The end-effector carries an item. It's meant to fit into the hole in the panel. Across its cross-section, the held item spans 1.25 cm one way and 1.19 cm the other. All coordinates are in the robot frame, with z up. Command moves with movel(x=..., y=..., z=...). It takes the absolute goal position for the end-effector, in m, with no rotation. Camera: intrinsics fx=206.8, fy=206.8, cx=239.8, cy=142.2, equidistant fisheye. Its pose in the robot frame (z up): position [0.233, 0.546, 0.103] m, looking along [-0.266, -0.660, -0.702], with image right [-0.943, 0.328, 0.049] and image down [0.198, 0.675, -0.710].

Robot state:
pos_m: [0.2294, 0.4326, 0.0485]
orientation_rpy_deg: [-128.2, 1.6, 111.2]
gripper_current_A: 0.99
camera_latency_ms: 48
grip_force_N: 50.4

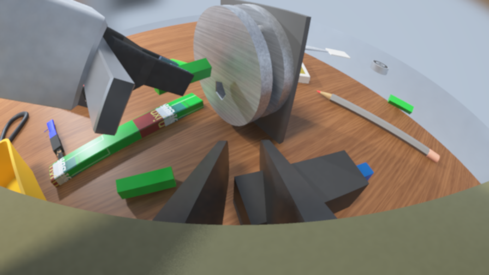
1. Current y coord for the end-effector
0.4326 m
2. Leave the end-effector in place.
movel(x=0.2294, y=0.4326, z=0.0485)
